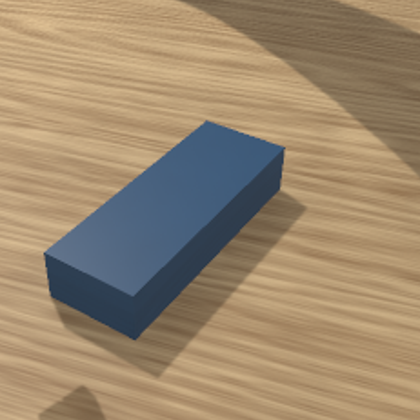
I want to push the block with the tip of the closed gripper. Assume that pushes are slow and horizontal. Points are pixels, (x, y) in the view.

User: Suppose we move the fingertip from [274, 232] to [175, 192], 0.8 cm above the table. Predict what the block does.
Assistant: It slides, and turns counterclockwise by about 30° (seen from above).
